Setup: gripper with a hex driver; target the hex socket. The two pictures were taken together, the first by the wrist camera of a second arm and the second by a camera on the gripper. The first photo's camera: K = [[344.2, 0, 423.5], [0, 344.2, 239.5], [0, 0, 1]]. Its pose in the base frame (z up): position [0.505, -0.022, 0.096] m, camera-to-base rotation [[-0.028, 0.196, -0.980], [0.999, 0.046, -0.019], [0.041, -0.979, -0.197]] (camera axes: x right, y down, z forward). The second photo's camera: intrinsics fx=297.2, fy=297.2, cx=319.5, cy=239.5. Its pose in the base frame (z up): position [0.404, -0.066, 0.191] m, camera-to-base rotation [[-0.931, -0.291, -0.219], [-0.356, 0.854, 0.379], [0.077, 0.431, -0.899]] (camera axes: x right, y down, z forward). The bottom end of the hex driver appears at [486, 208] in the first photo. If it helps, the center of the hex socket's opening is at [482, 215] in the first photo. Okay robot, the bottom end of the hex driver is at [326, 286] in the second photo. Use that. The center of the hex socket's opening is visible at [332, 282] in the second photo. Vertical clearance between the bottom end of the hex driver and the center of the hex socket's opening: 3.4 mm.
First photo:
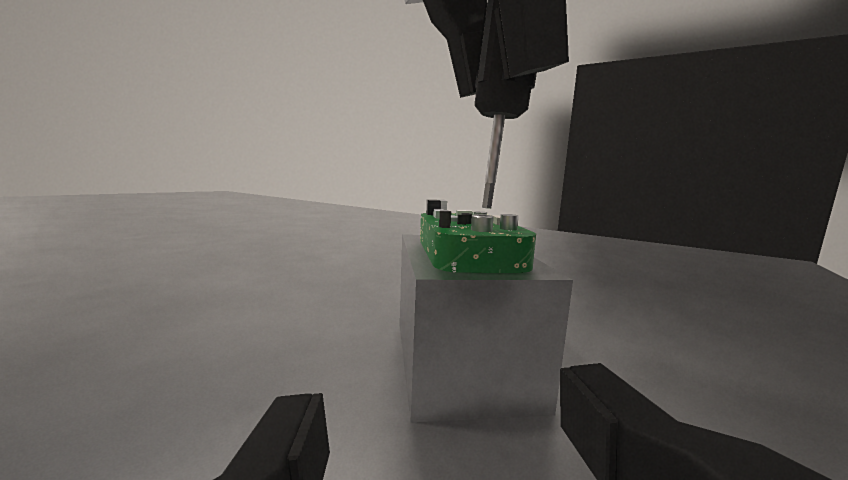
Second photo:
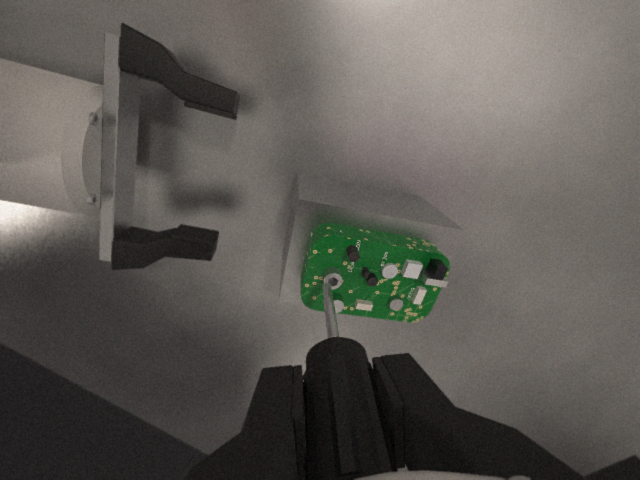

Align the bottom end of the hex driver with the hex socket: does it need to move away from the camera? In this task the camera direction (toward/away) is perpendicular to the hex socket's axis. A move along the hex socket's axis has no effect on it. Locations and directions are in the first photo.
Yes
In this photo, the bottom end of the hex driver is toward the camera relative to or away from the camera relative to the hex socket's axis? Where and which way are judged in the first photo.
Toward
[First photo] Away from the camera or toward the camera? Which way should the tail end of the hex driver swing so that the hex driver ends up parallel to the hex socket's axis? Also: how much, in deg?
Toward, 1 degree
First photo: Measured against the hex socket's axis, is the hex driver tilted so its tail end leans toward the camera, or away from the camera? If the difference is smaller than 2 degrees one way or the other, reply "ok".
ok
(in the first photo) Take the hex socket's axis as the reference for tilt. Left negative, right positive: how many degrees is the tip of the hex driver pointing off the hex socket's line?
-4°
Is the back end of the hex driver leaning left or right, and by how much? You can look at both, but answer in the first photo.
Right, 4°
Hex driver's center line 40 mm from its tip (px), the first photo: [501, 102]
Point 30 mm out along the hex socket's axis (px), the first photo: [488, 139]
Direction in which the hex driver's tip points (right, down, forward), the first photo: [-0.11, 0.98, 0.19]
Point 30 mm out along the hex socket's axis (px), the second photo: [342, 328]
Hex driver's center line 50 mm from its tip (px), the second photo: [340, 392]
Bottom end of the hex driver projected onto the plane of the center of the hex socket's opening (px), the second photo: [325, 281]
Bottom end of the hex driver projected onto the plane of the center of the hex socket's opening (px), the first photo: [485, 216]
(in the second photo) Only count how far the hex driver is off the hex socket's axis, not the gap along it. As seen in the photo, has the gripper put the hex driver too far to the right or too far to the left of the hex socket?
It has put it too far to the left.
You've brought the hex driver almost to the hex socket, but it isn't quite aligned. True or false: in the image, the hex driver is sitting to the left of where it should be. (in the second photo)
True
